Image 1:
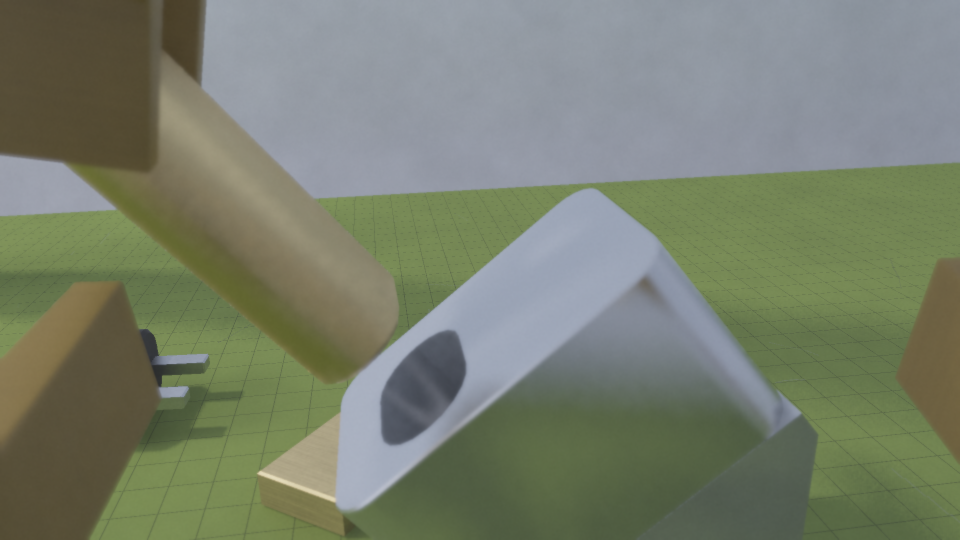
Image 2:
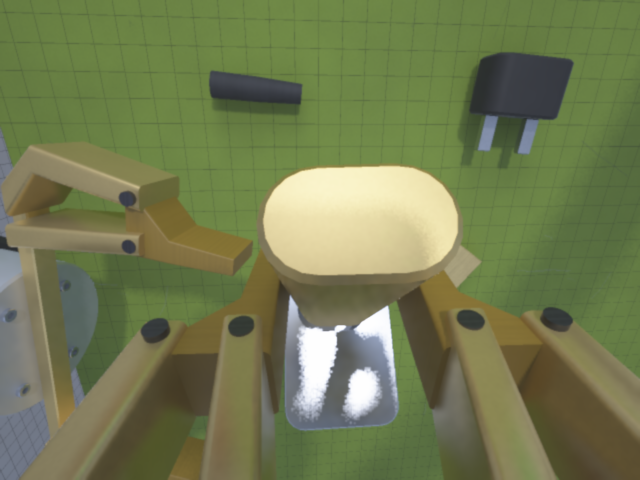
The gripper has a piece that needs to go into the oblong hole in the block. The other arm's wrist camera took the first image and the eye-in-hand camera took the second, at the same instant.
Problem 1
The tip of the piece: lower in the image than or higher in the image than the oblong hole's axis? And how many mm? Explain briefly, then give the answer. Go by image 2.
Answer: Leading end at [336, 303], oblong hole at [332, 308]
Gap along the axis ≈ 15.6 mm
Pushed straight in, it lands at [332, 307]
Its miss has a component of 0.8 px toward the top of the picture
Scale that way ≈ 2.21 px/mm
Offset = 0.8 / 2.21 = 0.4 mm
Final answer: 0.4 mm higher

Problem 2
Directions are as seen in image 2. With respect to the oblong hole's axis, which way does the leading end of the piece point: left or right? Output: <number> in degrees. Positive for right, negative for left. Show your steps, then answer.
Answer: Leading end at [336, 303]
50 mm back along its center line: [342, 280]
If it were straight, that would be at [356, 279]
The difference has a component of 14.0 px left
At about 3.61 px/mm, that's 14.0 / 3.61 = 3.9 mm
Its tail end leans asin(3.9 / 50) = 4° that way, so its leading end points right
Final answer: 4

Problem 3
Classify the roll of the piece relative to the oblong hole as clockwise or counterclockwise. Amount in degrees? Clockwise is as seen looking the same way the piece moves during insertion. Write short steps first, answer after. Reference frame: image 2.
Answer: Across its leading end, its midline runs from [303, 304] to [368, 302]
Matched to the oblong hole, that would run from [303, 304] to [368, 301]
So it's rolled about 1° clockwise
Final answer: 1 deg clockwise

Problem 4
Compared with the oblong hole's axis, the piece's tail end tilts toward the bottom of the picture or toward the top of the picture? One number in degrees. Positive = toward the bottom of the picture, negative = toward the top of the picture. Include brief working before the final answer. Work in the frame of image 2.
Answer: Leading end at [336, 303]
50 mm back along its center line: [342, 280]
If it were straight, that would be at [356, 279]
The difference has a component of 1.2 px toward the bottom of the picture
At about 3.59 px/mm, that's 1.2 / 3.59 = 0.3 mm
Its tail end leans asin(0.3 / 50) = 0° that way
Final answer: 0

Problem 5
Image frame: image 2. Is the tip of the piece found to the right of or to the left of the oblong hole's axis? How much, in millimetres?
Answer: 0.0 mm

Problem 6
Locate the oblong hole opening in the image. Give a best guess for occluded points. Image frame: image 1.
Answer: [421, 383]

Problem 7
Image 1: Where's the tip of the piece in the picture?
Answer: [362, 329]

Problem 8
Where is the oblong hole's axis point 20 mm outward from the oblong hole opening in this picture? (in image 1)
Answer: [346, 311]

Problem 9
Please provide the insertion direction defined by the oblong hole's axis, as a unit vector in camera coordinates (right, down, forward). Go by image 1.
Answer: [0.64, 0.69, 0.34]

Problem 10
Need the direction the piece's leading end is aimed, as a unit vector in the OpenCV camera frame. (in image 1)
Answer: [0.62, 0.66, 0.42]

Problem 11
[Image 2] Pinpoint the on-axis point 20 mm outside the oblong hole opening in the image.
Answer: [337, 302]

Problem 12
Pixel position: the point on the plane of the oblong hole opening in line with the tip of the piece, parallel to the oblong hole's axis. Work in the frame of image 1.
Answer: [419, 384]

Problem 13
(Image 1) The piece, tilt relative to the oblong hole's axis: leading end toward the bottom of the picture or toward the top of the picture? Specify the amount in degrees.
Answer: 1 deg up
